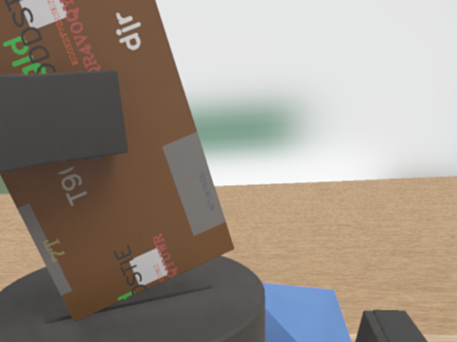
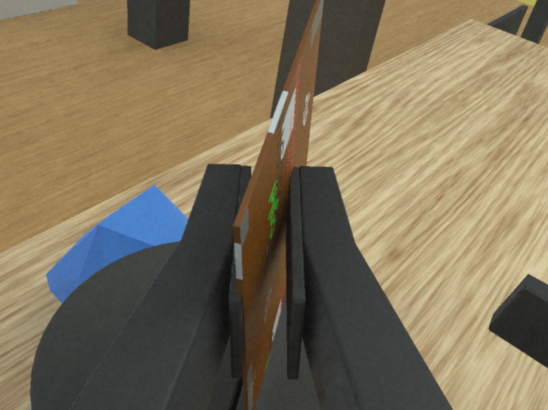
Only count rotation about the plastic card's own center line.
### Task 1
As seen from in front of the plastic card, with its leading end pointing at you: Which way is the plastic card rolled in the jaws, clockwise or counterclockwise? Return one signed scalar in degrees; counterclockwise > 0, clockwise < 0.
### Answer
13
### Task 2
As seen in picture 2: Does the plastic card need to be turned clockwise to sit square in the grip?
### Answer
No
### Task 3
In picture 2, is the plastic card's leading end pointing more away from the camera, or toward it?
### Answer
Away
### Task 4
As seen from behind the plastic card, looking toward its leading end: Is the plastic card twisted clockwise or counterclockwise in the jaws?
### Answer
Clockwise
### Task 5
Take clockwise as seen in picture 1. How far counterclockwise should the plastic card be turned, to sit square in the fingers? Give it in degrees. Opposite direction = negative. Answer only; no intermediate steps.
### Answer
13
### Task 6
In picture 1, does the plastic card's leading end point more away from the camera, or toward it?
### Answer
Away
